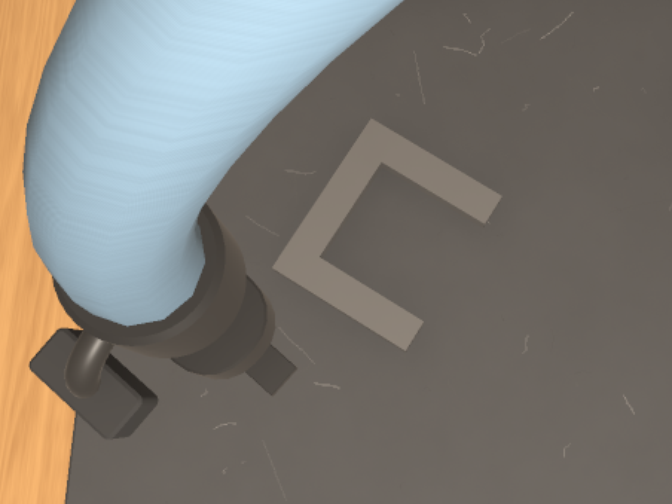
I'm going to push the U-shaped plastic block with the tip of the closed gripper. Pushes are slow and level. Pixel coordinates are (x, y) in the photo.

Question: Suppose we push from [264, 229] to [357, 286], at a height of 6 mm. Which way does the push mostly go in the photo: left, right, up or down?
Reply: right

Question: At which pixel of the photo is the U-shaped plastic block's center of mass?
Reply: [374, 225]

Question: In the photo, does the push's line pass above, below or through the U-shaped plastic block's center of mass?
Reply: Below it

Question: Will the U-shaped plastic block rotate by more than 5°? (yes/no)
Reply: yes
